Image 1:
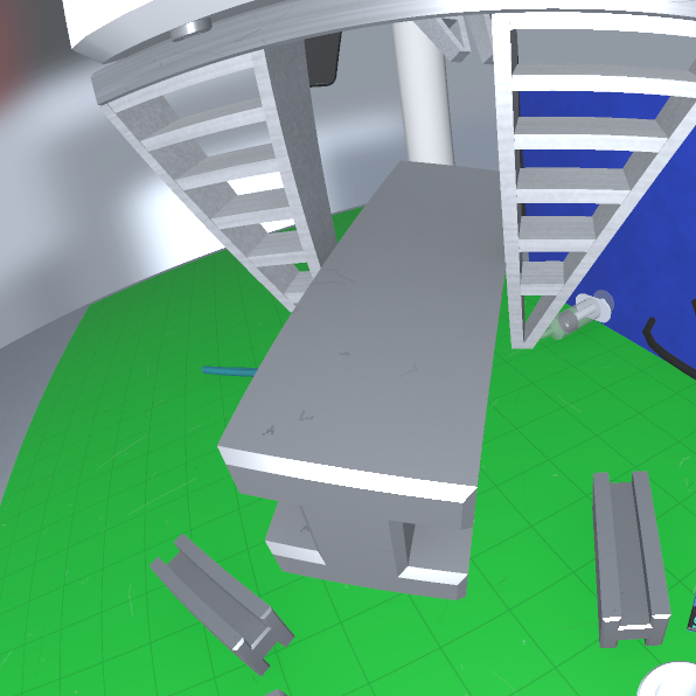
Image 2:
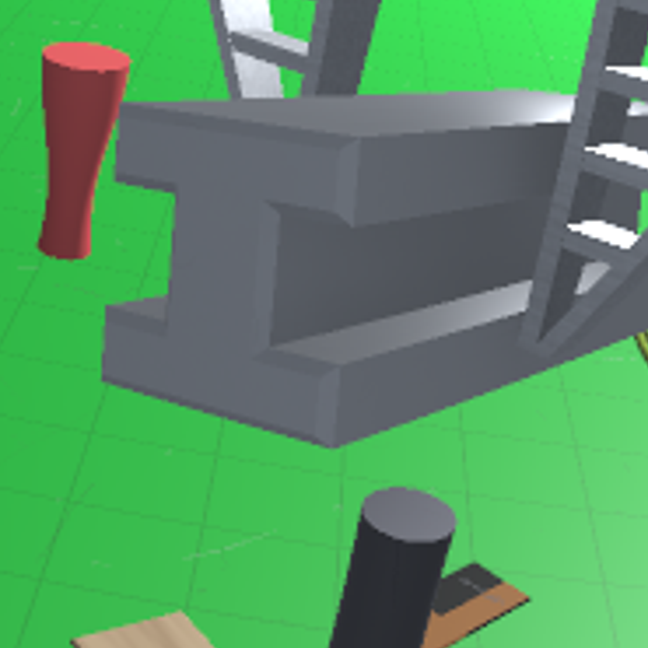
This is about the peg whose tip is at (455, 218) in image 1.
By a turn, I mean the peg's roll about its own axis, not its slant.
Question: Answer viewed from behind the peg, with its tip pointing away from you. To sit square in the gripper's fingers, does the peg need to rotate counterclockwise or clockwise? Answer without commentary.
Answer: counterclockwise
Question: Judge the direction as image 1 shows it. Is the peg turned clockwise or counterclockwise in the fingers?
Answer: clockwise
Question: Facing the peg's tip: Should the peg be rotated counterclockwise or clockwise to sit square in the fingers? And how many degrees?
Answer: clockwise, 10 degrees
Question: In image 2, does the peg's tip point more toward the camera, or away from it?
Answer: toward
